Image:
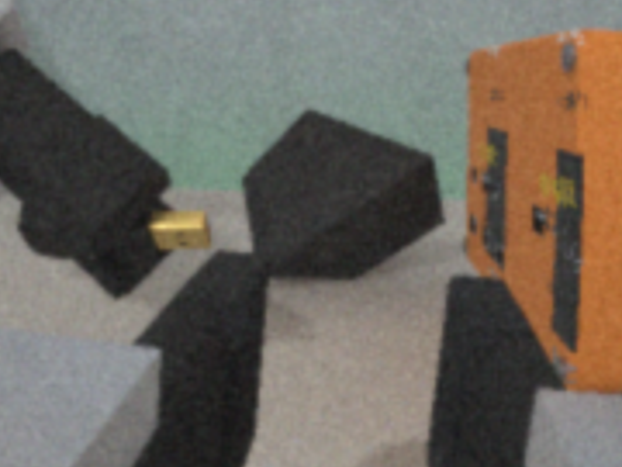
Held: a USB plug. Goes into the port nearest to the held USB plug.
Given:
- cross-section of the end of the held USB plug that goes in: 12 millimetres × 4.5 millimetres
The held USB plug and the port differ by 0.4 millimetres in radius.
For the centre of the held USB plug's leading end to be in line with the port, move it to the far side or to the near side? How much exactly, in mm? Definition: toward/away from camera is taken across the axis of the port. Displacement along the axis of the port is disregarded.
Hard to tell from this view: probably between 16.0 mm to the near side and 0.0 mm. I'd look again from closer, or from another side.
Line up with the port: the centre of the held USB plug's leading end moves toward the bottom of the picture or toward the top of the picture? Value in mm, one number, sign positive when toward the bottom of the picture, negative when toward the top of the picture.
-2.2
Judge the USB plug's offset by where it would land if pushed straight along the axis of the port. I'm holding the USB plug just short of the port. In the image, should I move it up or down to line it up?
up
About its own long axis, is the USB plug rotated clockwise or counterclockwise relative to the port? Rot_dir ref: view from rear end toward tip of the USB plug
counterclockwise
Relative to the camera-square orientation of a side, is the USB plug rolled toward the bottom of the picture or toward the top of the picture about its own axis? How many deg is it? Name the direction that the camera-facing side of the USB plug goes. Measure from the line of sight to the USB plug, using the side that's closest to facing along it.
Unclear from this view: somewhere between 43° up and 12° up. I'd look again from closer, or from another side.
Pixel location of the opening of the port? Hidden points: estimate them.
x=538, y=220
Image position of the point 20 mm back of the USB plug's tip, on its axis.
x=120, y=230
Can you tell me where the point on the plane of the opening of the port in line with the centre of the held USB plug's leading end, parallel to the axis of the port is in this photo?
x=535, y=230
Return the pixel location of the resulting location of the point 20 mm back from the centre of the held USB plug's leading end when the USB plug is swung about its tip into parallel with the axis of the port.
x=120, y=230
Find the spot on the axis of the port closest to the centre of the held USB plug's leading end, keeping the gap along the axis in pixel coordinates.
x=205, y=220
